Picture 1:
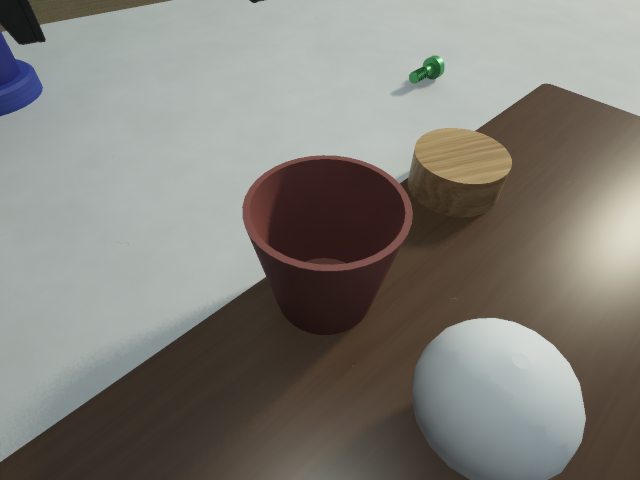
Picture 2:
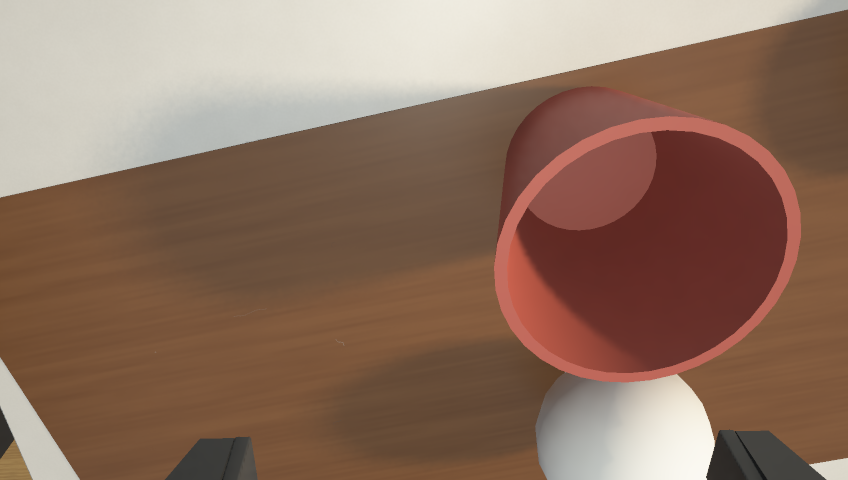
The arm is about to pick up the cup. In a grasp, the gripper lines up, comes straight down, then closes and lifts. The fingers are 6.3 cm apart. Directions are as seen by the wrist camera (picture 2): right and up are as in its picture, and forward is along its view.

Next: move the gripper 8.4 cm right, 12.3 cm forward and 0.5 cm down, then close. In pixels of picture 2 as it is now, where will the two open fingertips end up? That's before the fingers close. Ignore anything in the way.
(615, 348) and (809, 346)

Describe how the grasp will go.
A finger hits the cup on the way in.

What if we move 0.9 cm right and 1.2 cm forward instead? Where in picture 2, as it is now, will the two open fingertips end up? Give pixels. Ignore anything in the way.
(334, 433) and (736, 428)

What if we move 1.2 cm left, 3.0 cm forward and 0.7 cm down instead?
(228, 446) and (574, 441)

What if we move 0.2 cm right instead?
(268, 459) and (723, 452)
